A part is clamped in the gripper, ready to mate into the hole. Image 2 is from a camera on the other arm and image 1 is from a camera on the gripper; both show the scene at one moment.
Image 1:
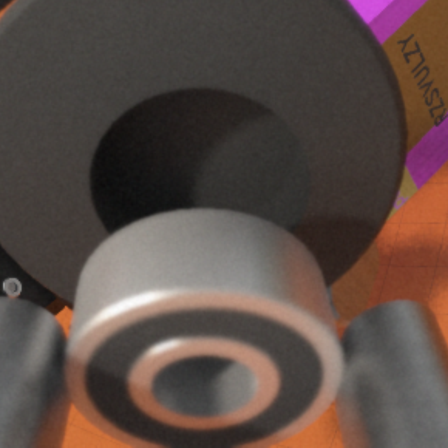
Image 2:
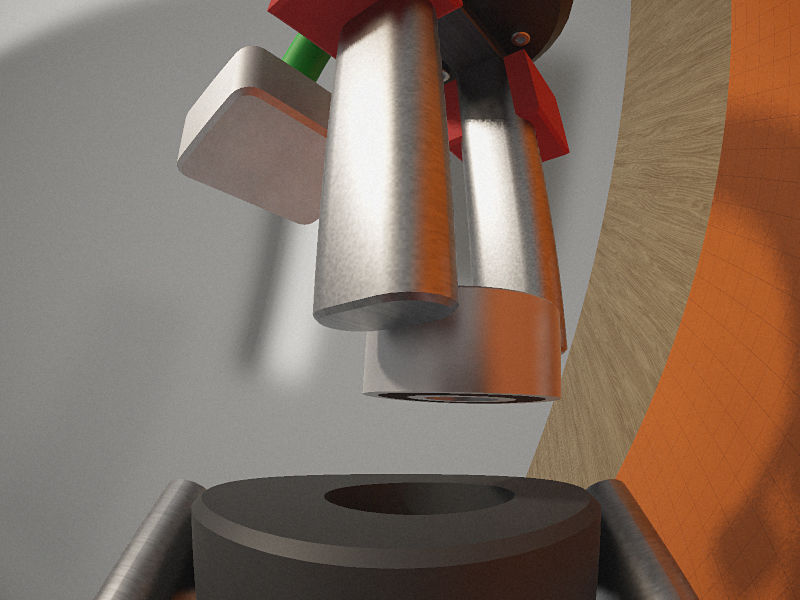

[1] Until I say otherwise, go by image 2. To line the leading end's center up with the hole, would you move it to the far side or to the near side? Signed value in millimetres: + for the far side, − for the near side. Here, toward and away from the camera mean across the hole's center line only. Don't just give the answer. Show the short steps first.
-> Image 2: leading end at [461, 399], hole at [419, 495]
Image 1: leading end at [201, 305], hole at [199, 189]
Let g be the gap along the axis, d the offset away from image 2's camera, and s the offset to the right in image 2
s ≈ 6.4 mm
In image 2 it looks 14.0 mm out along the axis: 0.99 g + 0.17 d - 0.01 s = 14.0
In image 1 it looks 0.5 mm across the axis (right is positive): 0.83 d + 0.56 s = 0.5
Solving: g = 14.8 mm, d = -3.7 mm
Final answer: 3.7
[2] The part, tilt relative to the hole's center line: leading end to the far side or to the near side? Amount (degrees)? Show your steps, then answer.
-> If it were straight, the part would be seen about 93° from end-on
It's seen about 93° from end-on
Its rear end leans 93 - 93 = 0°
Final answer: 0°
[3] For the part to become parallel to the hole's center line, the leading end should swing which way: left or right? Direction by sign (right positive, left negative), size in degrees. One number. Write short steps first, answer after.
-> Leading end at [461, 399]
10 mm back along its center line: [463, 333]
If it were straight, that would be at [459, 333]
The difference has a component of 3.7 px right
At about 6.57 px/mm, that's 3.7 / 6.57 = 0.6 mm
Its rear end leans asin(0.6 / 10) = 3° that way, so its leading end points left
Final answer: 3
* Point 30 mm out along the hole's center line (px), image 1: [196, 351]
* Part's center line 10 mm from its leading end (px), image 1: [203, 368]
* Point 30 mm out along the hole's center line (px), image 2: [418, 308]
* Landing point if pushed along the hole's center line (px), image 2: [462, 498]
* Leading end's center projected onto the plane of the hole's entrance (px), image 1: [202, 235]
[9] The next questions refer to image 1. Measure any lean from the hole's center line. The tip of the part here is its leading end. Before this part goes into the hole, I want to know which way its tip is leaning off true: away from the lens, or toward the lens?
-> Toward the lens
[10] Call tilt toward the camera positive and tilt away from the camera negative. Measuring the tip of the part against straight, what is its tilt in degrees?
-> +3°
